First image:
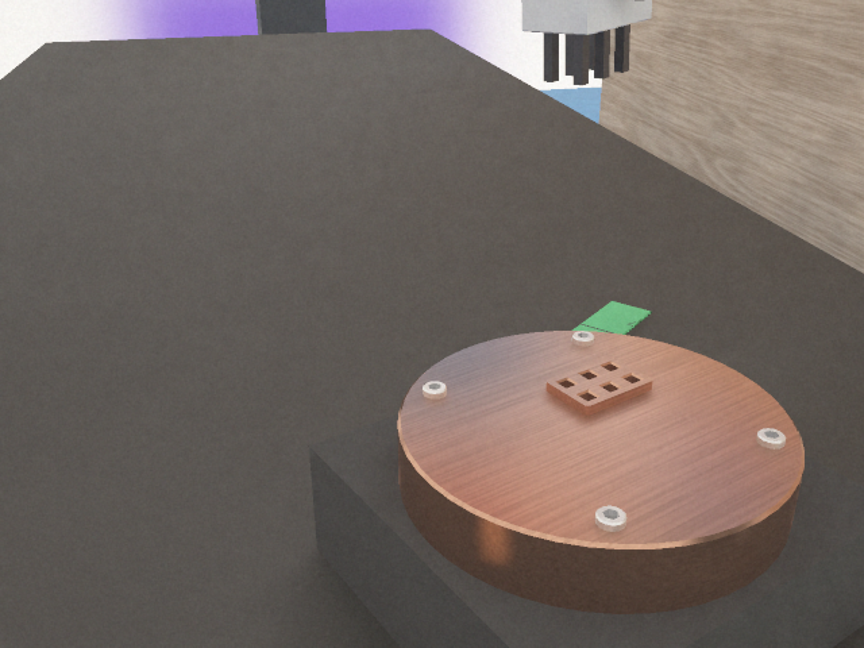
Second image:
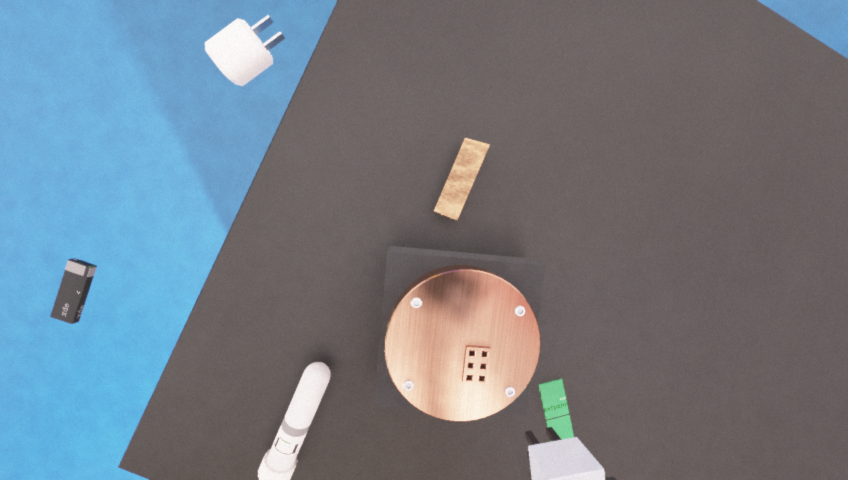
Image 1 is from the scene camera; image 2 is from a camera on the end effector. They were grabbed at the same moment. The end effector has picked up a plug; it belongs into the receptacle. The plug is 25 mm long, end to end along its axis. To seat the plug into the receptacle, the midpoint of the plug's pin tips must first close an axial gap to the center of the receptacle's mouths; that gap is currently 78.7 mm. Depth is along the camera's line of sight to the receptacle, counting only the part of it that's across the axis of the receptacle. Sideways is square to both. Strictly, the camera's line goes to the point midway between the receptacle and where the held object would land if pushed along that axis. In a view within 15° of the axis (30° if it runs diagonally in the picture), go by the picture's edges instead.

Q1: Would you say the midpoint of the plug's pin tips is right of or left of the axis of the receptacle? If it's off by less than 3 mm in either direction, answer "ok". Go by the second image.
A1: right

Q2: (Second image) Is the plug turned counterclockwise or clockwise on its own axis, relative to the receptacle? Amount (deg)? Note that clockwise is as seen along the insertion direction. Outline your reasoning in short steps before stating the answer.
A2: Across its leading end, its midline runs from (527, 455) to (554, 450)
Matched to the receptacle, that would run from (527, 452) to (554, 453)
So it's rolled about 12° counterclockwise
=> 12° counterclockwise

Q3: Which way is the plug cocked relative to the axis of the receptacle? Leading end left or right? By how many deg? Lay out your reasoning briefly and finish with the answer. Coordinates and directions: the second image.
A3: Leading end at (540, 452)
10 mm back along its center line: (554, 473)
If it were straight, that would be at (553, 475)
The difference has a component of 1.4 px right
At about 2.93 px/mm, that's 1.4 / 2.93 = 0.5 mm
Its back end leans asin(0.5 / 10) = 3° that way, so its leading end points left
=> 3° left
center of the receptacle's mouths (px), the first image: (599, 380)
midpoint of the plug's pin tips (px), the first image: (586, 76)
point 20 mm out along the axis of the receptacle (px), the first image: (605, 311)
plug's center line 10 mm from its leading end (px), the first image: (587, 30)
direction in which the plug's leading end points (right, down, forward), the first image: [0.06, 0.90, 0.44]
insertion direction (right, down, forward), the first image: [0.01, 0.90, 0.43]
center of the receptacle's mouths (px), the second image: (477, 366)
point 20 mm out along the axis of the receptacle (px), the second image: (485, 384)
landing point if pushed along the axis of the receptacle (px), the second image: (486, 356)
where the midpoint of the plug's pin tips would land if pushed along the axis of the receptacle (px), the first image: (565, 379)
